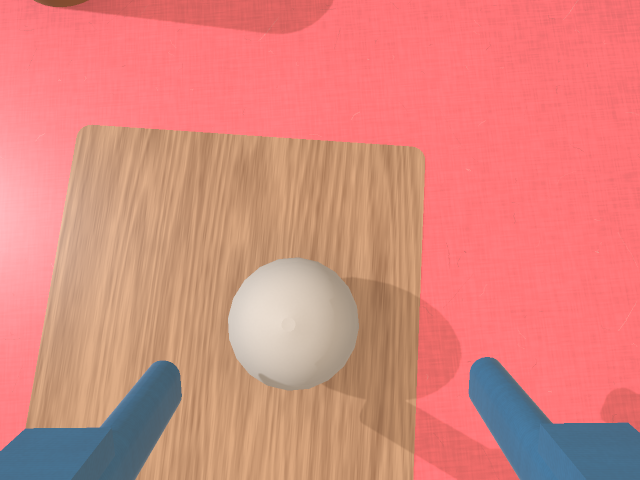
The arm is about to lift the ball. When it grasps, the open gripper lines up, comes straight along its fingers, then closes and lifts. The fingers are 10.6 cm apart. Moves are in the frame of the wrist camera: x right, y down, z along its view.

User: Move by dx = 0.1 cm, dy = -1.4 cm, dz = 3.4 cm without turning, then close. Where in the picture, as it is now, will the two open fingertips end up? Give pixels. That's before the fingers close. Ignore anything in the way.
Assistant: (207, 327) and (442, 324)

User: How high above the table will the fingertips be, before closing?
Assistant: 3.8 cm

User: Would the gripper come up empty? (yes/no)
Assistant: no
